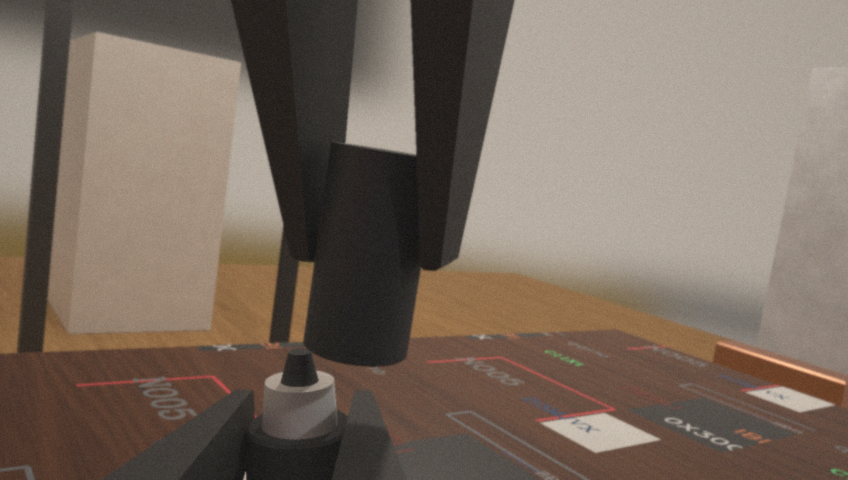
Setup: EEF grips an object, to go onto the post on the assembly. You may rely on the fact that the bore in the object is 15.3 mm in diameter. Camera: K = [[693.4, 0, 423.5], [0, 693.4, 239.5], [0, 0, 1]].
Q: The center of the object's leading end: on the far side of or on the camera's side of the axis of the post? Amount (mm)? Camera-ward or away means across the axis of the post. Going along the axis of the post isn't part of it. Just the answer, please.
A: 10.2 mm to the camera's side

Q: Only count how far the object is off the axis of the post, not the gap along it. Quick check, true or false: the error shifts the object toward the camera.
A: True

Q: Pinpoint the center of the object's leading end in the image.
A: (355, 349)

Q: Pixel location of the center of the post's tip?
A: (299, 351)

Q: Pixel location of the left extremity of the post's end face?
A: (288, 351)

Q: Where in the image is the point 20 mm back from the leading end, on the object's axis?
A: (372, 238)

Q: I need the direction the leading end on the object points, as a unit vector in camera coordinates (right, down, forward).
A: [-0.16, 0.98, 0.14]

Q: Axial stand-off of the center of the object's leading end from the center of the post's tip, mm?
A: 3.3 mm

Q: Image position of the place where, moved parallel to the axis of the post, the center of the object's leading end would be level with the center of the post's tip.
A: (355, 366)

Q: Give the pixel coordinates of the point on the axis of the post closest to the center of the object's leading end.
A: (299, 334)
